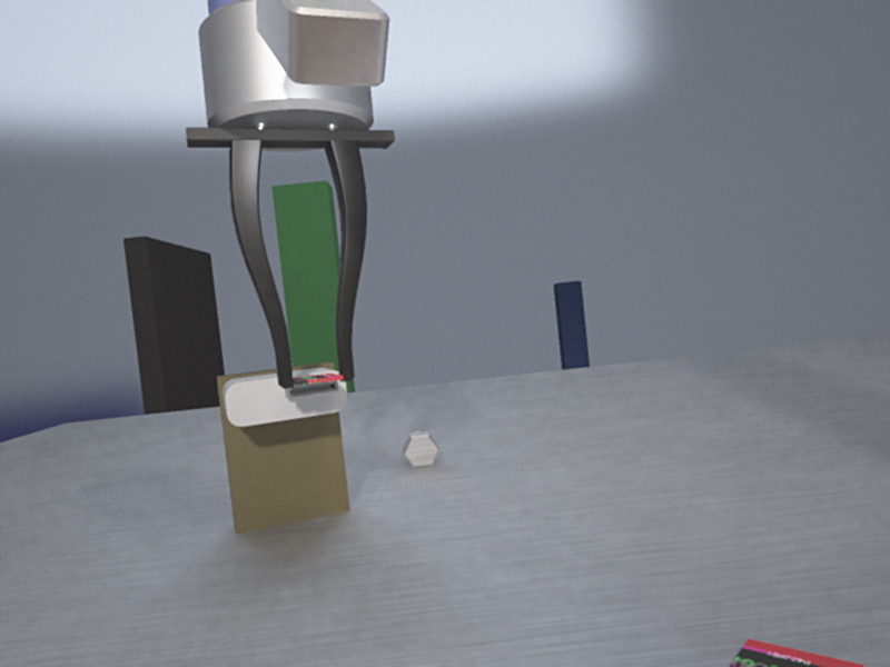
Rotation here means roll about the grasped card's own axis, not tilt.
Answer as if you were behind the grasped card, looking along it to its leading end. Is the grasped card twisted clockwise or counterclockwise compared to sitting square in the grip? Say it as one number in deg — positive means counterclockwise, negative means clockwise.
0
